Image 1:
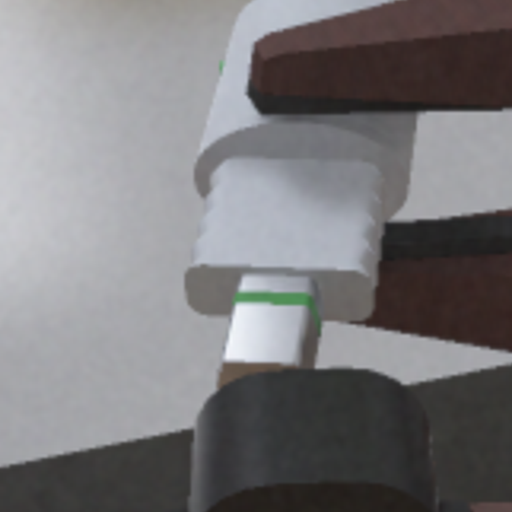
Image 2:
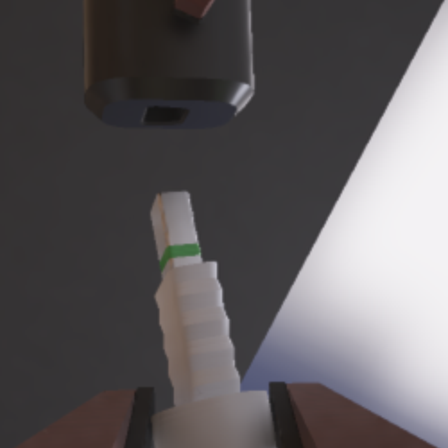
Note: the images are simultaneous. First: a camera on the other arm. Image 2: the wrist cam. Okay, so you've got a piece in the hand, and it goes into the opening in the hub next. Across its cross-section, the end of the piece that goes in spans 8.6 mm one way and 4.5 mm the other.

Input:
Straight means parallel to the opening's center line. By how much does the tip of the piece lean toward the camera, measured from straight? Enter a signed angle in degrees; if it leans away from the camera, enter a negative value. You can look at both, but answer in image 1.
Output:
-8°
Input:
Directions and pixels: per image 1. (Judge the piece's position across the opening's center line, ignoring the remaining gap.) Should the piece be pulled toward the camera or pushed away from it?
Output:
pushed
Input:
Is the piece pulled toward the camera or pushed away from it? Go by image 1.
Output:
pulled
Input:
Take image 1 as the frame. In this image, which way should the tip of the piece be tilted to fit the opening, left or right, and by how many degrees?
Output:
Right, 8 degrees
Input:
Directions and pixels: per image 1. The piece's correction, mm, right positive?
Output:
4 mm
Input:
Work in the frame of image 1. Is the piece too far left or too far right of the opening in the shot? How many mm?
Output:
Left, 4 mm
